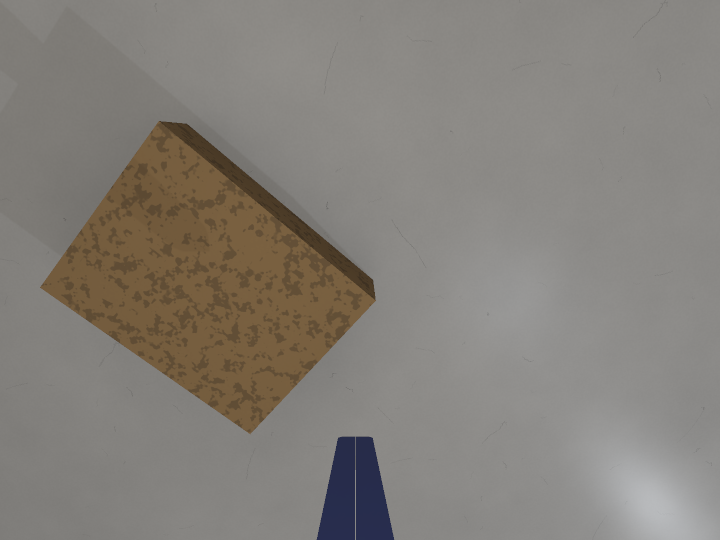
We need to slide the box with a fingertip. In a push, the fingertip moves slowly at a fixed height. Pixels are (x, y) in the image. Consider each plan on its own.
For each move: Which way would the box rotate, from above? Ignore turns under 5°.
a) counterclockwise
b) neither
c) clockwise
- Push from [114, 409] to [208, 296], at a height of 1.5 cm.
b
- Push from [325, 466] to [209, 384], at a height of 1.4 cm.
c
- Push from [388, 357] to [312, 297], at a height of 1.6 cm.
a
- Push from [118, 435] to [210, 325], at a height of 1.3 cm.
a
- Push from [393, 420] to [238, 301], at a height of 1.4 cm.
b
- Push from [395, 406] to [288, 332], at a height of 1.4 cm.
b
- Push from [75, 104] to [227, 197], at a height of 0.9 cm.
c
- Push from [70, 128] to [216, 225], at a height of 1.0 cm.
c
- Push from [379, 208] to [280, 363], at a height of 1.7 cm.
c
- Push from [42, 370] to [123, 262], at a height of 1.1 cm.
c
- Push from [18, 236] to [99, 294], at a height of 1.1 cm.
a
